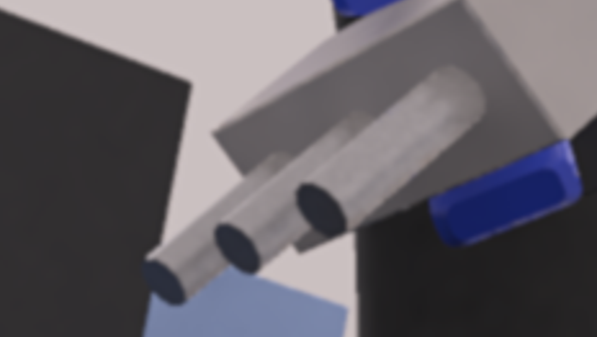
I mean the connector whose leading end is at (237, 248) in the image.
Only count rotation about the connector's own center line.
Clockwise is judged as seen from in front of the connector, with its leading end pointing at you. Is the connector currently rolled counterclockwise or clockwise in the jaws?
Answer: counterclockwise
